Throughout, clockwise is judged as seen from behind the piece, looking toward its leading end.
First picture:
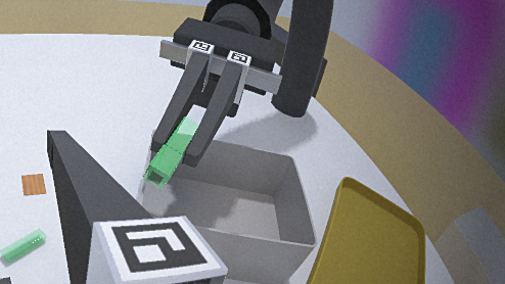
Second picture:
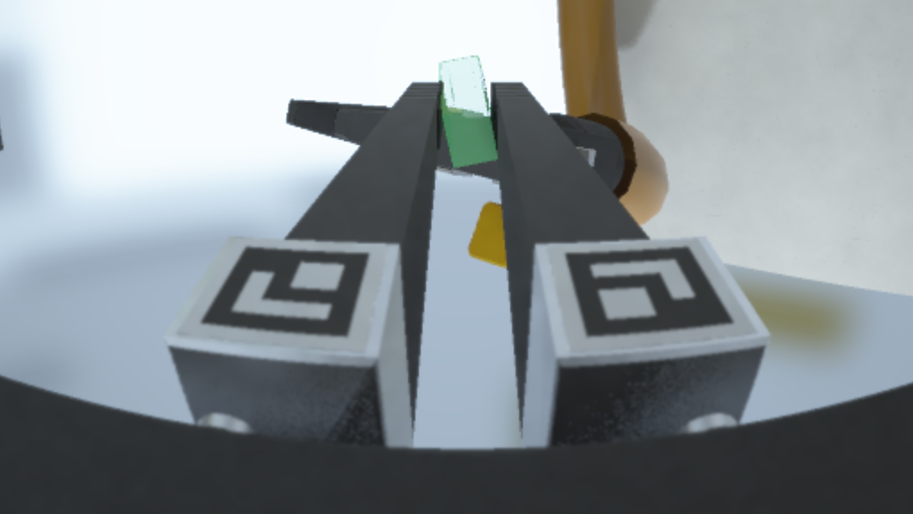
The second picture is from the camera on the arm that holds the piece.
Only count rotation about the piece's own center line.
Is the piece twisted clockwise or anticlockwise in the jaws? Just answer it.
anticlockwise
